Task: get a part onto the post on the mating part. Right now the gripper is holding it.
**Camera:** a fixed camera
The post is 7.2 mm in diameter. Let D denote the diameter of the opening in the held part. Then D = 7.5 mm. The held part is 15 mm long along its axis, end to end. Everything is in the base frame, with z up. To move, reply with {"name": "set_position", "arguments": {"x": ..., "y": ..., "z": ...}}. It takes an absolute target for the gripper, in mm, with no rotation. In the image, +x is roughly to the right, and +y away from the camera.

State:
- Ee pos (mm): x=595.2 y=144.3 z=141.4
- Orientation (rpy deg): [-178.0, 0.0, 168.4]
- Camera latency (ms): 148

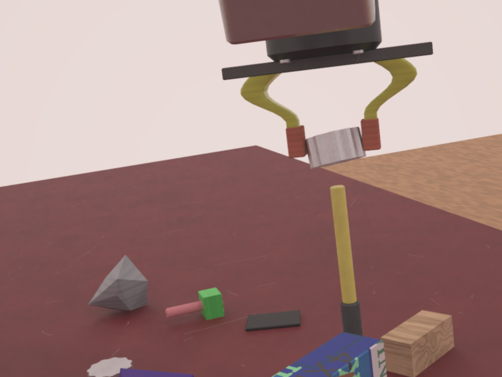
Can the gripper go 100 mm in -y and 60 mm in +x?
{"name": "set_position", "arguments": {"x": 655.2, "y": 44.3, "z": 141.4}}
